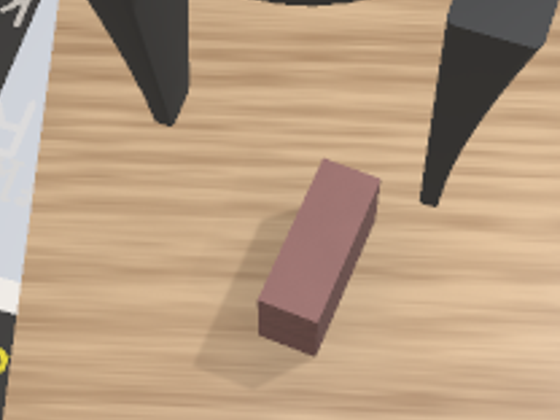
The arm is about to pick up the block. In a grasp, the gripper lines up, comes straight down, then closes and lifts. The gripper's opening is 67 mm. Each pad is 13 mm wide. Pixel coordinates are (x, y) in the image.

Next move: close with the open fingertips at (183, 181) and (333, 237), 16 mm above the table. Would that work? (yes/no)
no
